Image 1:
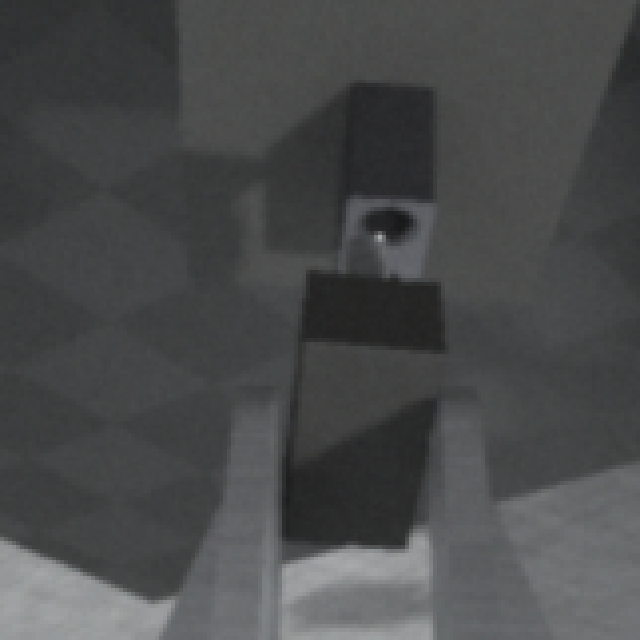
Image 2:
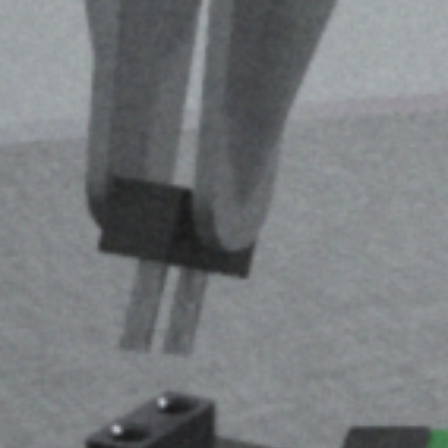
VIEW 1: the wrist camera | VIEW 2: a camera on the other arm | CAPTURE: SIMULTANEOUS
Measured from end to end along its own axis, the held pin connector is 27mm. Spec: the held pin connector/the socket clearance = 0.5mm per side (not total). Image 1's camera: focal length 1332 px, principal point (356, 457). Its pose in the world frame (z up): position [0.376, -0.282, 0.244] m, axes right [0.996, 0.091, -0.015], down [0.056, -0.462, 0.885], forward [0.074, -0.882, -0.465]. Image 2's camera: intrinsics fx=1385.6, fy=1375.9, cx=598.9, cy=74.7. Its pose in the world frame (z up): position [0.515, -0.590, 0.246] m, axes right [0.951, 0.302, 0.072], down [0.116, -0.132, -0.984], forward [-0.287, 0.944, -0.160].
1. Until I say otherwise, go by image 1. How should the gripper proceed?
Swing the held pin connector's rear end 21.7° away from the camera, pivoting on its leading end. Shift the held pin connector 3 mm right and 5 mm away from the camera. Then guide it straight in.
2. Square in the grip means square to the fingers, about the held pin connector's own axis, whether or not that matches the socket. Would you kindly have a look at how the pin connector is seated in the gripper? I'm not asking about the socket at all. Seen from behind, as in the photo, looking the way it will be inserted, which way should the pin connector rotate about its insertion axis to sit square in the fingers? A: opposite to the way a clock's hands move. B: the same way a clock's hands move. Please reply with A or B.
A
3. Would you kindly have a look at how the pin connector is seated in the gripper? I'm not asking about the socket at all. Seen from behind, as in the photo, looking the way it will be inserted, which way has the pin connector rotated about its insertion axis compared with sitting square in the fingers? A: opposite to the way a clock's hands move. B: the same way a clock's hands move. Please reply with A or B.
B
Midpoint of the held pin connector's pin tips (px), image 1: (357, 298)
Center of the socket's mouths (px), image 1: (382, 258)
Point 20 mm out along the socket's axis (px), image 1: (380, 407)
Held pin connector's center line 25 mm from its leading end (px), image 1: (358, 443)
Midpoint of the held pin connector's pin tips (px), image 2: (155, 352)
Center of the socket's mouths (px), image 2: (153, 418)
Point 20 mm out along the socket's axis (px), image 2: (156, 300)
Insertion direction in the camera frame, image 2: [-0.07, 0.98, 0.16]
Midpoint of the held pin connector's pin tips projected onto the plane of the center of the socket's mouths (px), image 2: (154, 404)
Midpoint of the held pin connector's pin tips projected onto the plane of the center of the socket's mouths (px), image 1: (358, 232)
